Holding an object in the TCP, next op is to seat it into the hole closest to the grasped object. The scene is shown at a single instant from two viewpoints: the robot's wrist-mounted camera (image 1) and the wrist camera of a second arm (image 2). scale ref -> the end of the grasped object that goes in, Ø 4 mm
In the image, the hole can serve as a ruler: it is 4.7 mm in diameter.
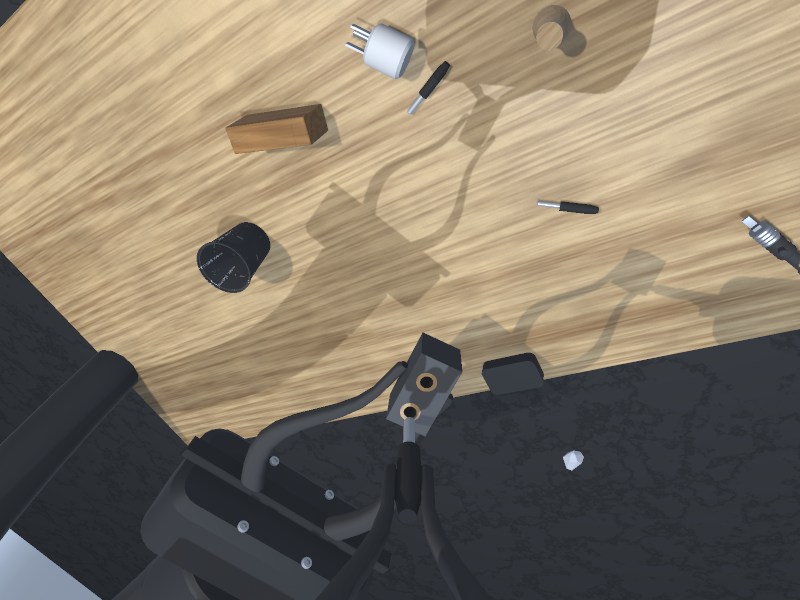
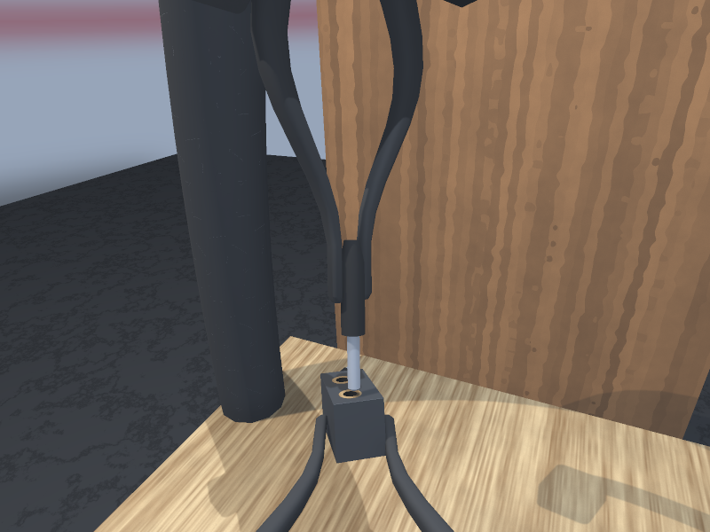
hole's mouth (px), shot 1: [410, 412]
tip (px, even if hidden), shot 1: [409, 421]
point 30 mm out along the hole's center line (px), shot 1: [405, 463]
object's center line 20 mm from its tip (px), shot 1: [408, 455]
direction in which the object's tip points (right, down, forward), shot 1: [0.03, -0.33, 0.94]
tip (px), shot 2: [354, 389]
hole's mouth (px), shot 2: [350, 393]
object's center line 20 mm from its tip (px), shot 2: [353, 327]
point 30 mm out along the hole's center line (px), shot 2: [345, 302]
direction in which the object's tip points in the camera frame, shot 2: [0.02, 1.00, 0.09]
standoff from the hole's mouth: 2.2 mm
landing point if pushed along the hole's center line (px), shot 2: [354, 396]
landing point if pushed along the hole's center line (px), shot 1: [409, 417]

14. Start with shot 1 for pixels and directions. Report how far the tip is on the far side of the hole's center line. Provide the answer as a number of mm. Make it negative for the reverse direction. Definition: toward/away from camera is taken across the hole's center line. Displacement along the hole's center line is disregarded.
2.4

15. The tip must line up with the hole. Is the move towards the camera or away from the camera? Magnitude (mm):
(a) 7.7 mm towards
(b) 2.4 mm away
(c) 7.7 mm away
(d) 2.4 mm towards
d

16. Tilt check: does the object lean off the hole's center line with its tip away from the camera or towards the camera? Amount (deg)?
0°

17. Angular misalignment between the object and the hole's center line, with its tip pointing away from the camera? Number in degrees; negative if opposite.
0

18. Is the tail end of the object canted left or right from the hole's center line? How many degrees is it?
2° right

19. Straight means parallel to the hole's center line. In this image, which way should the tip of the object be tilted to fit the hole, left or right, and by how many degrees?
Right, 2 degrees

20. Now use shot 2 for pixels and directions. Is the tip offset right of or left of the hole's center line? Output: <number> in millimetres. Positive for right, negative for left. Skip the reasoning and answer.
1.3

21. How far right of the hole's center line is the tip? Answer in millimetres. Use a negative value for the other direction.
1.3
